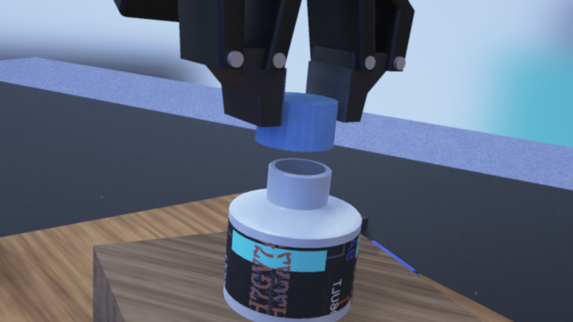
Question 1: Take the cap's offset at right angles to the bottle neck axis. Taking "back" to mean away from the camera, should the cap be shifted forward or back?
forward
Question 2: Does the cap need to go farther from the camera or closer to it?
Closer to the camera, by 3.0 mm.
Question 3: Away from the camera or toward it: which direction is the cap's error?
Away from the camera.
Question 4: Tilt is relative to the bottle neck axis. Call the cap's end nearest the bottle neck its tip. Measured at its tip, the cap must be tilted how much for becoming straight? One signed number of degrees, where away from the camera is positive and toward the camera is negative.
+2°
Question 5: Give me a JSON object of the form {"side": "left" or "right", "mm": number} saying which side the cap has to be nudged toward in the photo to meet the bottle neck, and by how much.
{"side": "right", "mm": 2.9}
